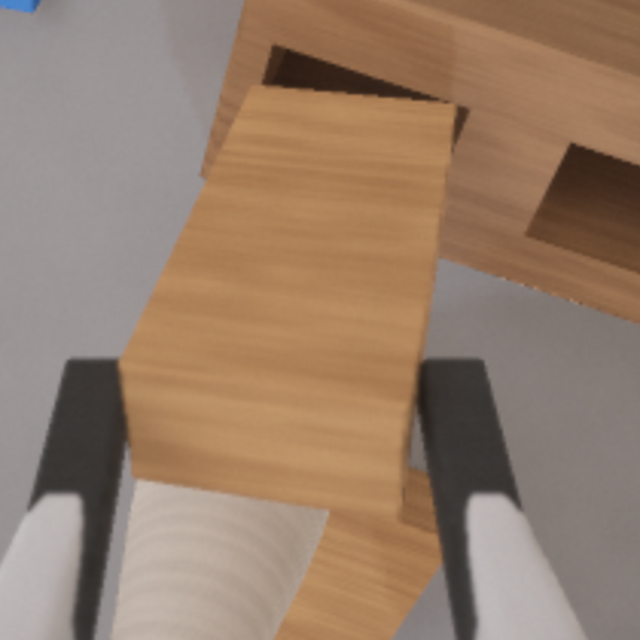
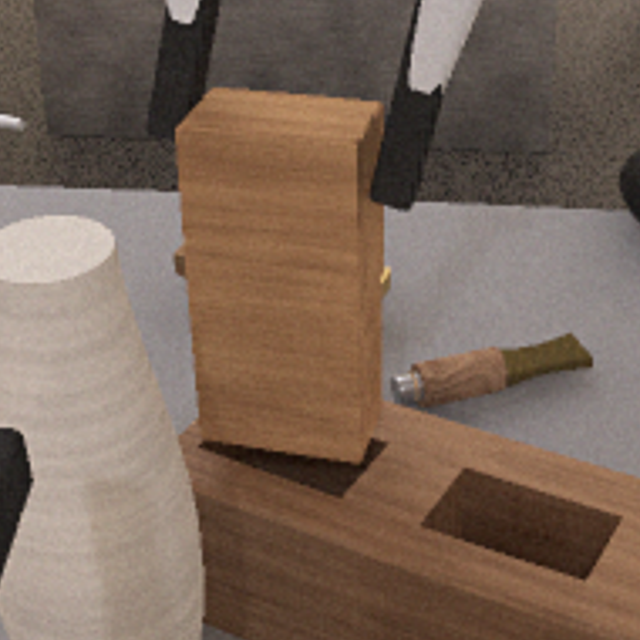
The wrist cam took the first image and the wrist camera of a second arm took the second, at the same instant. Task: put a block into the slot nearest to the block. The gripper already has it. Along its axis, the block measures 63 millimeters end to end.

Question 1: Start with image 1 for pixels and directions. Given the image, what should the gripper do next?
Roll the block 15° clockwise, as seen from its tail end. Then slide it straight in.
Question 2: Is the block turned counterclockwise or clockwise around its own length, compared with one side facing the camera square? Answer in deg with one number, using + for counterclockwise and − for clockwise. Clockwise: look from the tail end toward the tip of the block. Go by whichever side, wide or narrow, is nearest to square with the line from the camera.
12
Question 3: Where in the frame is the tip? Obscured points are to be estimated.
(350, 143)
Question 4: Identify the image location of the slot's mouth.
(353, 126)
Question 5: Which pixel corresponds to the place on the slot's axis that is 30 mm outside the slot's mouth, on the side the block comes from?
(320, 238)
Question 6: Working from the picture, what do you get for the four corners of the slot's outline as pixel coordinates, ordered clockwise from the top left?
(272, 43), (470, 109), (430, 204), (244, 142)
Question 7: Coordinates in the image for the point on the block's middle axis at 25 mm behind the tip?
(322, 239)
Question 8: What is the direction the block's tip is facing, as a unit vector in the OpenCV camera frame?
[0.21, -0.56, 0.81]
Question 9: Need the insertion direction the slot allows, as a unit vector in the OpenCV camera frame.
[0.21, -0.56, 0.81]
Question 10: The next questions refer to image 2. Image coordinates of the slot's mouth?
(292, 445)
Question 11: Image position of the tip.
(293, 425)
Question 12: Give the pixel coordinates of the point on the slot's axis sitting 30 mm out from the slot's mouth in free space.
(286, 309)
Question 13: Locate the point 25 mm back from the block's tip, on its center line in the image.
(288, 310)
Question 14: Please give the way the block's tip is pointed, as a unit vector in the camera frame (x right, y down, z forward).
[-0.01, 0.87, 0.49]
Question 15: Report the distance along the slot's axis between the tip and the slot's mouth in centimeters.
0.49 cm
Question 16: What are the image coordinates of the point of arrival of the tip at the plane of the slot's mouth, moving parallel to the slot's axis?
(294, 446)
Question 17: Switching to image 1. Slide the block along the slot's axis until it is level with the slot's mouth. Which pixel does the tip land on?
(355, 127)
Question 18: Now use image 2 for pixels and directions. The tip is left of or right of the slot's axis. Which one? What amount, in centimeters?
0.02 cm right
